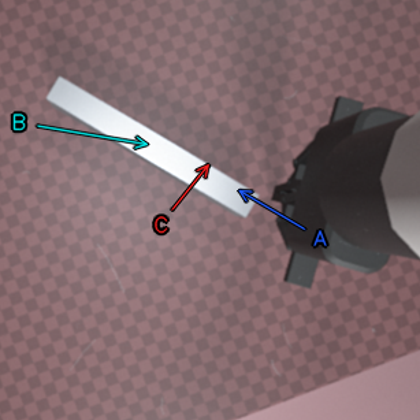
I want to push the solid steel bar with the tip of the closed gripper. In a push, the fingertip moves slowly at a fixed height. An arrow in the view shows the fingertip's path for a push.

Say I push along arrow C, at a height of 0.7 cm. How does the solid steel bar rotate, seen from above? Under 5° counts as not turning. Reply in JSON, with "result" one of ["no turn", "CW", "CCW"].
{"result": "CCW"}
